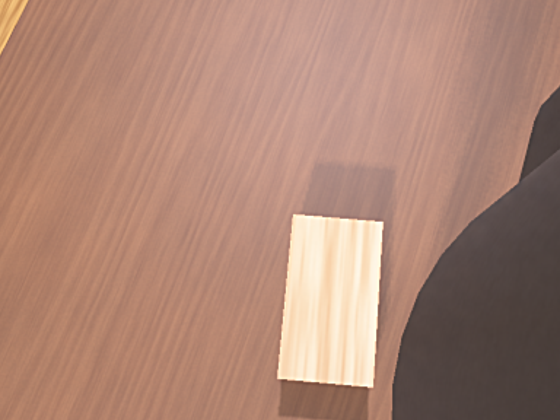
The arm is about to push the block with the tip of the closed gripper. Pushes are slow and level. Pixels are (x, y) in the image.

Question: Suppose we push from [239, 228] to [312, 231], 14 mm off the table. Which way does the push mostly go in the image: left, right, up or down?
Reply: right

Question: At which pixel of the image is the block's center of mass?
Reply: [330, 300]

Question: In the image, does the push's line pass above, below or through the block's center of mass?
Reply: Above it

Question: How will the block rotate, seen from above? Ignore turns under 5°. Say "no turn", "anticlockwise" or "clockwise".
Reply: clockwise
